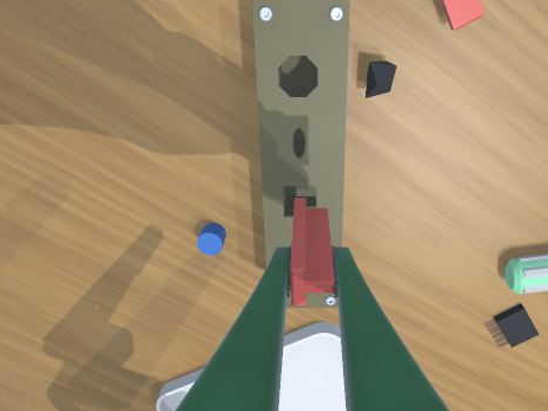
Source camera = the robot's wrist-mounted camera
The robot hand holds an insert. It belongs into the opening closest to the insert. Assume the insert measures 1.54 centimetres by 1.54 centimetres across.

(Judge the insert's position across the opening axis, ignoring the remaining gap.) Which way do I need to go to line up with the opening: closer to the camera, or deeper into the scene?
Deeper into the scene.

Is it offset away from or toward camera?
Toward

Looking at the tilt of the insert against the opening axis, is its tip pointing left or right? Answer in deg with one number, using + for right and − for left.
0

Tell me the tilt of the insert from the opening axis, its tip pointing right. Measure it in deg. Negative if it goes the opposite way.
0

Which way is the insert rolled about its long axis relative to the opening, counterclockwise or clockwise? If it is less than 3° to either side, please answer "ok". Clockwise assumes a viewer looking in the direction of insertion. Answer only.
ok

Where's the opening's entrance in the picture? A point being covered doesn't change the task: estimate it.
(299, 201)

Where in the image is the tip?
(311, 212)

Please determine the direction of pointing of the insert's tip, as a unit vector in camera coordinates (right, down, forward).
[-0.01, -0.47, 0.88]

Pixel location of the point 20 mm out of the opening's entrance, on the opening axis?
(299, 217)

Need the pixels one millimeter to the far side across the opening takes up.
1.8

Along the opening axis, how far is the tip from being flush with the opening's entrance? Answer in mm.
18 mm

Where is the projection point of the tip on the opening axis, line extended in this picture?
(299, 215)

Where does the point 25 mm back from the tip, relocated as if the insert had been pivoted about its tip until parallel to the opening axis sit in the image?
(311, 234)

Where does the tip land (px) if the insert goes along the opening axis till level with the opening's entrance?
(310, 198)
